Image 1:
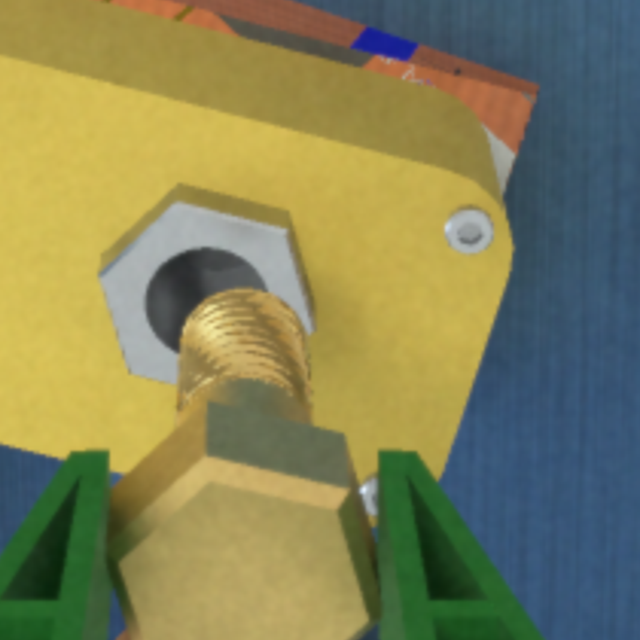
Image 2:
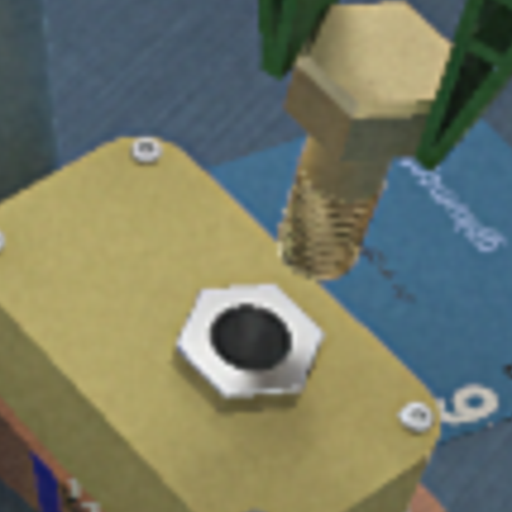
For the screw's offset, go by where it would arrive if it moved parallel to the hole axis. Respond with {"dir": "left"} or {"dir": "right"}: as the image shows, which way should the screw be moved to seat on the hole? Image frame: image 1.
{"dir": "left"}

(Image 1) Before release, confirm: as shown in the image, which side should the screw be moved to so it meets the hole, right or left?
Left

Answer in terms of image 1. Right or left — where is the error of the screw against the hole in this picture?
Right

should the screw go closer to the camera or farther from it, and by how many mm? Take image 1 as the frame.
farther from the camera, 6 mm

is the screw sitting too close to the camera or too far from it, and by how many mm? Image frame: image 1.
too close to the camera, 6 mm
